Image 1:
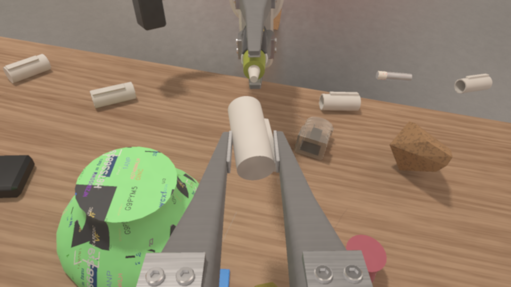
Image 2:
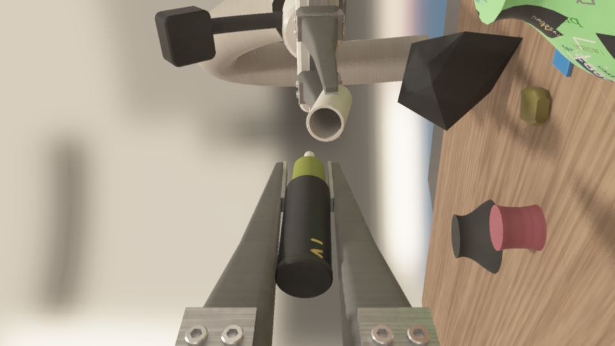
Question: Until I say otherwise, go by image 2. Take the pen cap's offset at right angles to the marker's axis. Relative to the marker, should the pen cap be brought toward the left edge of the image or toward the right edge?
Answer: It should be brought toward the left edge.
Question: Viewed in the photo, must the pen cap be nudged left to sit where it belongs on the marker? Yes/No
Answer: Yes
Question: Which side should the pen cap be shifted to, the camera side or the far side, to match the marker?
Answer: The far side, 5.1 mm.
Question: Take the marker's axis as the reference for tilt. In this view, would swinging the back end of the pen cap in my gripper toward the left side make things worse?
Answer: No
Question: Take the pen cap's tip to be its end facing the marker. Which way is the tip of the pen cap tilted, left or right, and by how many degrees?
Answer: Left, 9 degrees
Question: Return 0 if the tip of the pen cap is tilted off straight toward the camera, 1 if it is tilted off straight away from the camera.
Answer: 0
